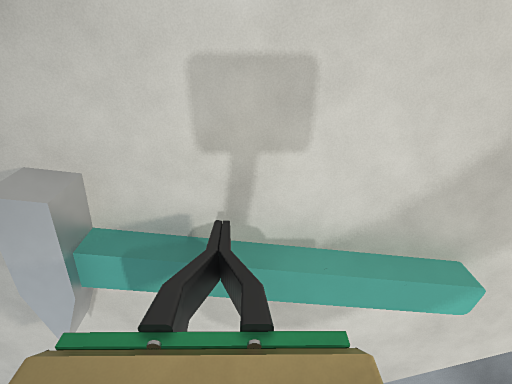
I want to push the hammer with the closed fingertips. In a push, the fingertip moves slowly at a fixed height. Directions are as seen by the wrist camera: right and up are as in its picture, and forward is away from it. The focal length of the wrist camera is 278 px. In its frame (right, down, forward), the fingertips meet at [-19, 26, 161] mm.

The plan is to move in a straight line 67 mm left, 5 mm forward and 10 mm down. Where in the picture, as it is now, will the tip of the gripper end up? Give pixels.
[110, 251]

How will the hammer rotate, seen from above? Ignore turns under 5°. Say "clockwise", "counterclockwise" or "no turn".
clockwise

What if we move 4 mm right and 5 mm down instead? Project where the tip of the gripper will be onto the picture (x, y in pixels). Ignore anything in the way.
[229, 245]
